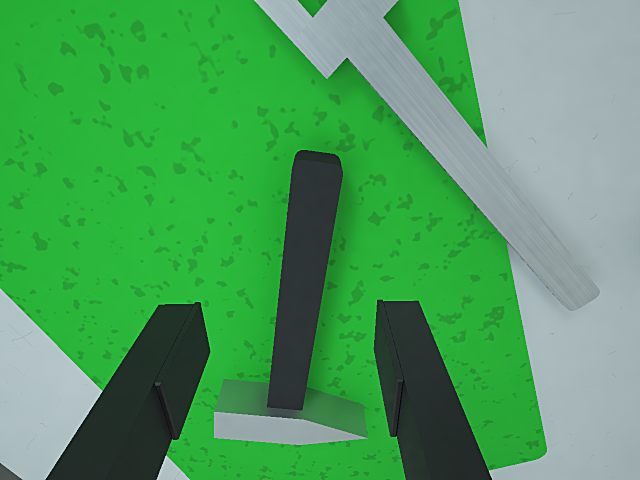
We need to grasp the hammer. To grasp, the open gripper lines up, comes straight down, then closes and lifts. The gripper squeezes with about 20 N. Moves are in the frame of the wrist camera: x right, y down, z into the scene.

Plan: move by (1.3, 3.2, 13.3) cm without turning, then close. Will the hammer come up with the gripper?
No.

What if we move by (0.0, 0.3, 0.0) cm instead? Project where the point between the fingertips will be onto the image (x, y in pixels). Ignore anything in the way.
(290, 334)

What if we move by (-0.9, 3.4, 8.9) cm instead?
(288, 348)
